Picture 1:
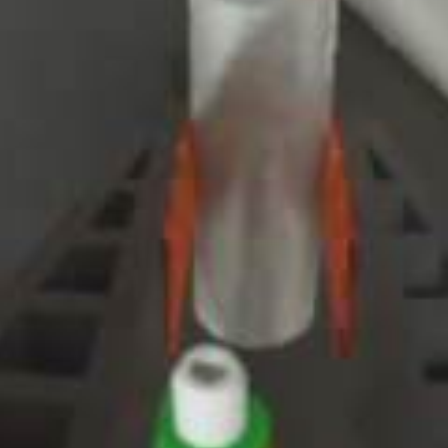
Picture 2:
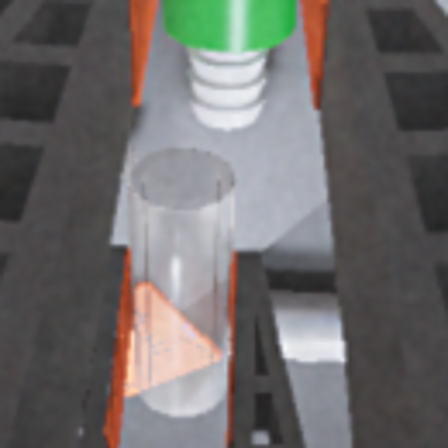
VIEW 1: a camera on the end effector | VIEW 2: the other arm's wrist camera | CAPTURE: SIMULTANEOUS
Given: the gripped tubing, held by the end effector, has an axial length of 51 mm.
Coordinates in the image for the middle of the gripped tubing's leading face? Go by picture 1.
(255, 306)
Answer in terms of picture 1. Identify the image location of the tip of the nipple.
(209, 368)
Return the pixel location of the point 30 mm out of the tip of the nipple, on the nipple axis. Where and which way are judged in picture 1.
(205, 230)
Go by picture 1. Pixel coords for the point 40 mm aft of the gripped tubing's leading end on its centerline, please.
(262, 61)
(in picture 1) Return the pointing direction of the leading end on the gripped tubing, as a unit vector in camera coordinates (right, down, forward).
[0.00, 0.90, 0.44]
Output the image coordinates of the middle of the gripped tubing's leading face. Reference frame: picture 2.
(181, 177)
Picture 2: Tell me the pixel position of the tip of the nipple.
(226, 113)
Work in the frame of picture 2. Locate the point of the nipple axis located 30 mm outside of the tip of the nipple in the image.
(221, 272)
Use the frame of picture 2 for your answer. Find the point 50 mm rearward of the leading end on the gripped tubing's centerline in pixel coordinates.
(180, 378)
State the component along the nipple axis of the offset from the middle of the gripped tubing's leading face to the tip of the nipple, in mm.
12.7 mm
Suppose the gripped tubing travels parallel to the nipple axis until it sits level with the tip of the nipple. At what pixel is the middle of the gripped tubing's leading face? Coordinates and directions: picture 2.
(182, 106)
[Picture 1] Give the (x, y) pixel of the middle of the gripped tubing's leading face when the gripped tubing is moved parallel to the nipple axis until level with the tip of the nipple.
(253, 359)
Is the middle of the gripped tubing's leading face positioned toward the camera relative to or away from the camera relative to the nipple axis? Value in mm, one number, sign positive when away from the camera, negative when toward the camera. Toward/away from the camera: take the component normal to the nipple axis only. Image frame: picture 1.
+1.7
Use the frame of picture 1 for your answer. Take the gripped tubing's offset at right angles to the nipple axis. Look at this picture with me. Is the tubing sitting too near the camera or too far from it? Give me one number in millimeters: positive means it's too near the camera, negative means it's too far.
-1.7 mm
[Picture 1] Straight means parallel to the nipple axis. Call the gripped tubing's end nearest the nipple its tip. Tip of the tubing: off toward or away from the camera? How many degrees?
Toward, 5°
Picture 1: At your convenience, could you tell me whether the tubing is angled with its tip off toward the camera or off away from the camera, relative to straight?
Toward
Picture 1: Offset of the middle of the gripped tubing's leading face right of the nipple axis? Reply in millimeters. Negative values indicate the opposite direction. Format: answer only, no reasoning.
+6.5
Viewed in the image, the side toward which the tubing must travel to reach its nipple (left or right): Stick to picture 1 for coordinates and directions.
Left
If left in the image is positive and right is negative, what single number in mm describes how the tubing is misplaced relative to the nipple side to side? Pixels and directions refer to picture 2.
+6.4 mm
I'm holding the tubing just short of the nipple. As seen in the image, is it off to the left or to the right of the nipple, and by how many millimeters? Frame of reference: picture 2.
To the left, 6.4 mm
